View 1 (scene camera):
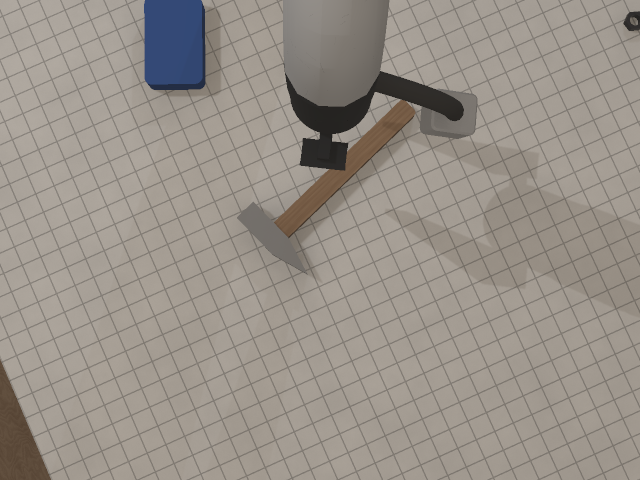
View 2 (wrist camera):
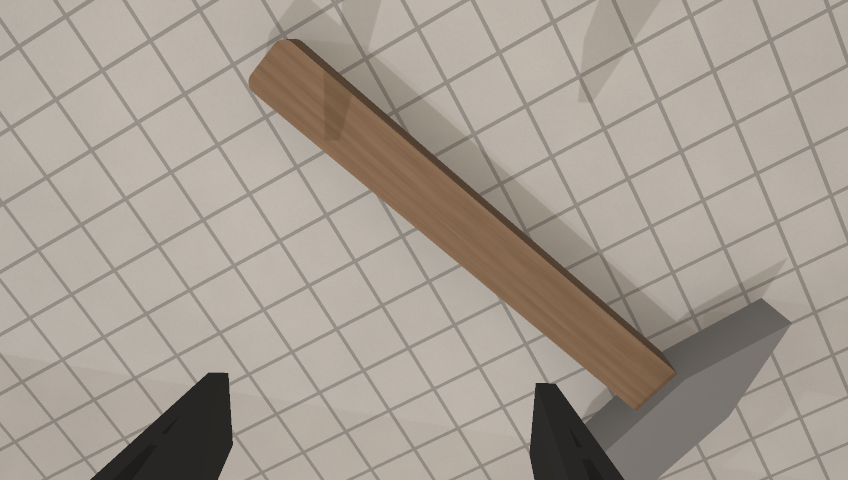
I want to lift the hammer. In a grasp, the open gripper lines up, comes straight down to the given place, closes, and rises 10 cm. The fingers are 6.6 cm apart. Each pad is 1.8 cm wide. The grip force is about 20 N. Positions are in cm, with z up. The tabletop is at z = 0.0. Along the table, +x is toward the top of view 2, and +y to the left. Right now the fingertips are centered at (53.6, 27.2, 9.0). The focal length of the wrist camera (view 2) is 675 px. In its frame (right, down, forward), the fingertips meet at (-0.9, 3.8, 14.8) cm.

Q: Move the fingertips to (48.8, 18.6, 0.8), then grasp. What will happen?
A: It's held firmly, and lifts cleanly.

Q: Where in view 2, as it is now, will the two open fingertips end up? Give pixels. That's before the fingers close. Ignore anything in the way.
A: (552, 406) and (738, 412)

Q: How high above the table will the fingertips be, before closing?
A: 0.8 cm
